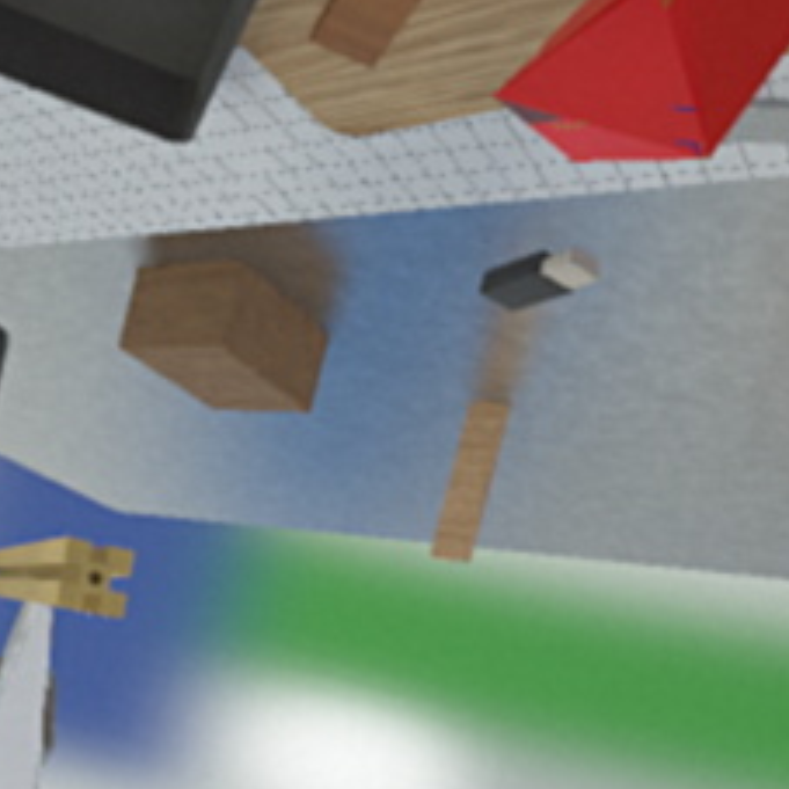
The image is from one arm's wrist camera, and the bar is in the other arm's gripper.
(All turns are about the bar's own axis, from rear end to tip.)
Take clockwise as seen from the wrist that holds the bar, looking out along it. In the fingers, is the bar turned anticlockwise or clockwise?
Clockwise
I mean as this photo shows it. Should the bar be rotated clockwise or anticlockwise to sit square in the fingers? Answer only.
Clockwise
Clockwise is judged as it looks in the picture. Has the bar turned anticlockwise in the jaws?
Yes
